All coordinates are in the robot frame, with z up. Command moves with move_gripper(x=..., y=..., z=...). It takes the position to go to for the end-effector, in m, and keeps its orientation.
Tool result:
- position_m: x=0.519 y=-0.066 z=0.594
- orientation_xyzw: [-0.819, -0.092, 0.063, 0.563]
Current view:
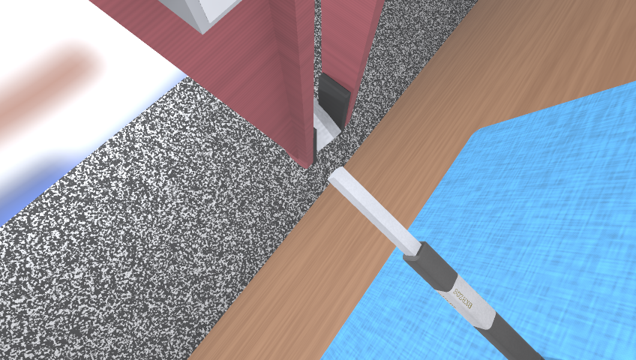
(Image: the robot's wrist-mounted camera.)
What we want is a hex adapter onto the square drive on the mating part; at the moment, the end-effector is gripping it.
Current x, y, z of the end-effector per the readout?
x=0.519 y=-0.066 z=0.594
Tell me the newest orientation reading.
[-0.819, -0.092, 0.063, 0.563]
